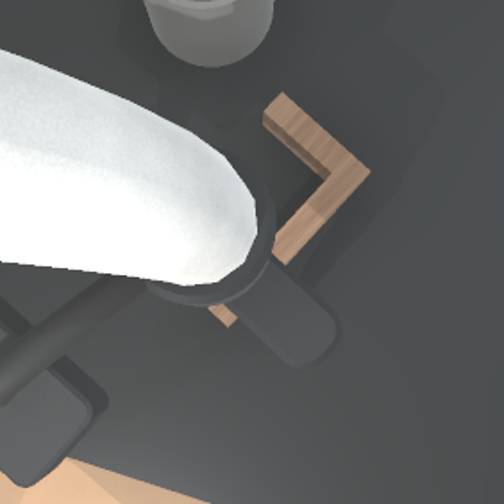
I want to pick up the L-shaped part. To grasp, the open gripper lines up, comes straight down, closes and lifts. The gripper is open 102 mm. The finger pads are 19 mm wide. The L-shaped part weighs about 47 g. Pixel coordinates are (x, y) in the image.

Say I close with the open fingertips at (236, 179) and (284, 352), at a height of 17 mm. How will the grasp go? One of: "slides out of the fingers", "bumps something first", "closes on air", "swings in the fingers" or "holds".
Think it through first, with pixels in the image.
Way in: clear.
The fingers overlap it by 13 mm from their tips.
Width at the pads: 27 mm
Once gripped, the pads press on it head-on.
Weight: about 47 g
Center of mass: (293, 210), 39 mm horizontally from the middle of where it's gripped
The pads can hold that.
Answer: holds
